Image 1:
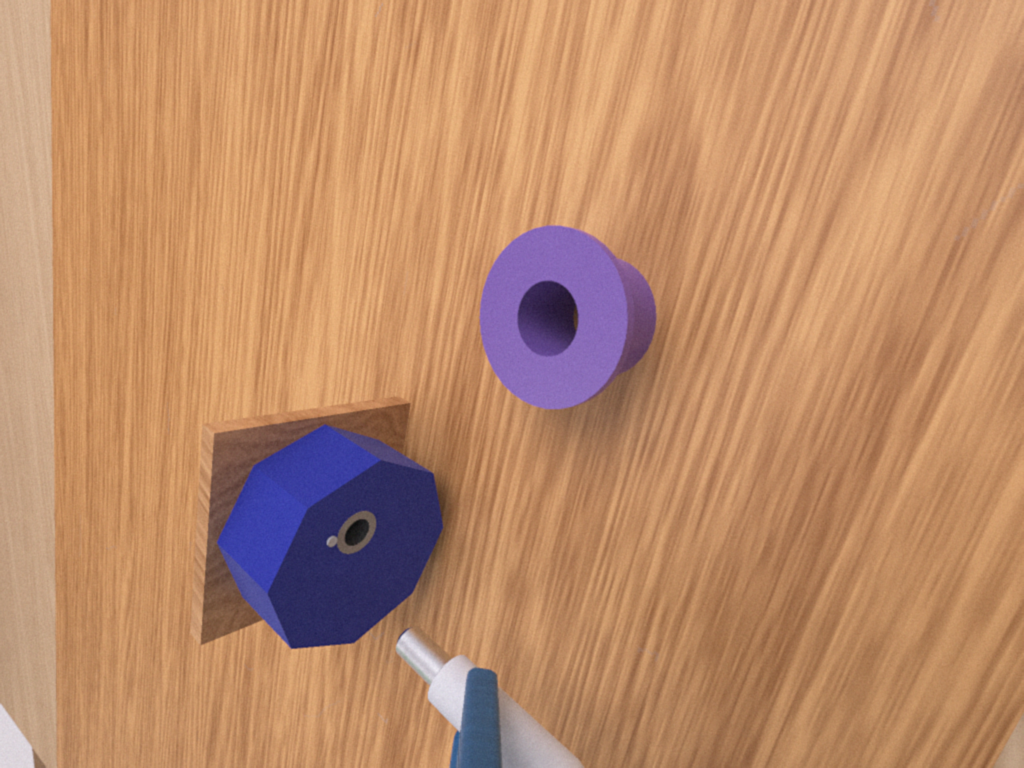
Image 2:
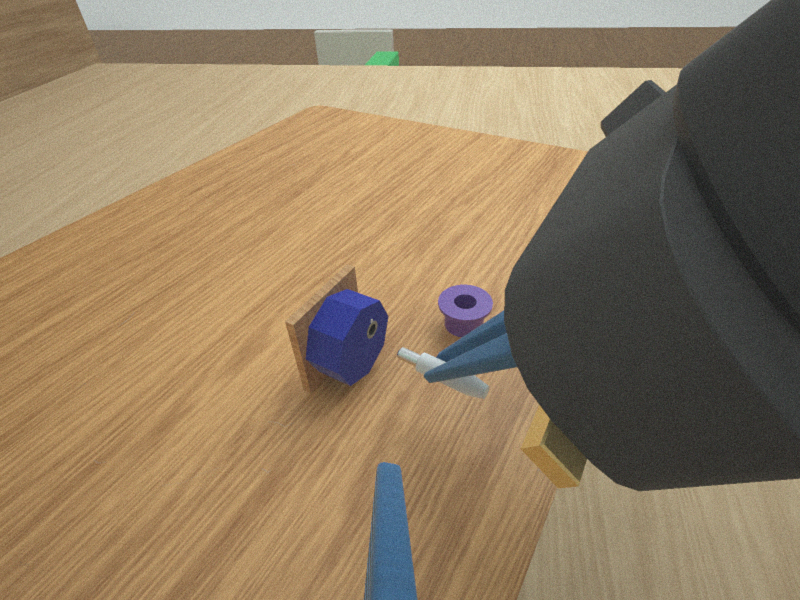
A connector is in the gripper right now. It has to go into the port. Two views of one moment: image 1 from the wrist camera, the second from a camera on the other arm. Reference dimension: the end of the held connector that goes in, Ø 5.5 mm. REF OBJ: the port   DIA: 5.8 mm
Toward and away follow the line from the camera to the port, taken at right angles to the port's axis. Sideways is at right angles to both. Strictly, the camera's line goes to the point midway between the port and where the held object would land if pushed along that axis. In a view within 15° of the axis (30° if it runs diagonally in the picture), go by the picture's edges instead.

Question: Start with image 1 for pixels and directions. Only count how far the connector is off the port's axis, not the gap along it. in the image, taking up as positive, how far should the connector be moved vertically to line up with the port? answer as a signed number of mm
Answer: +9 mm
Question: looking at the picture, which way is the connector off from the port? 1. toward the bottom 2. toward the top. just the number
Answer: 1
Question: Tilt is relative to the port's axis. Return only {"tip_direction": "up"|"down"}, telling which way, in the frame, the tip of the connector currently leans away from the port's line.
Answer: {"tip_direction": "up"}
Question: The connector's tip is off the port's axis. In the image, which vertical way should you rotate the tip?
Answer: Down
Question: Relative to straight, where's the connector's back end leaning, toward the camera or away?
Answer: It's leaning away from the camera.
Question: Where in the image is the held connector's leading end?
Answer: (405, 637)
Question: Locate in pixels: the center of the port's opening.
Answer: (357, 532)
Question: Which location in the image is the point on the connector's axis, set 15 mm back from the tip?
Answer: (465, 694)
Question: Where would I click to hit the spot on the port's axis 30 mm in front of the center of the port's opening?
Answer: (466, 616)
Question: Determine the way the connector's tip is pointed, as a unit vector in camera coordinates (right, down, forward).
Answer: [-0.73, -0.39, 0.56]
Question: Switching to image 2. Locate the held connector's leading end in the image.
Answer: (399, 352)
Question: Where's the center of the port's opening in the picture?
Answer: (372, 329)
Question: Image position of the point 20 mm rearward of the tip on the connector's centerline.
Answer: (439, 370)
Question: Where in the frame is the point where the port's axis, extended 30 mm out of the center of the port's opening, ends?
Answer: (428, 351)
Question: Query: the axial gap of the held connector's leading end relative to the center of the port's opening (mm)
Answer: 20
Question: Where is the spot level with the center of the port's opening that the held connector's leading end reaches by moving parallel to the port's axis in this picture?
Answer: (361, 336)
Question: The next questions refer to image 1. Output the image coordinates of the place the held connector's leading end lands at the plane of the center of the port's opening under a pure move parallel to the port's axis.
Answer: (337, 577)
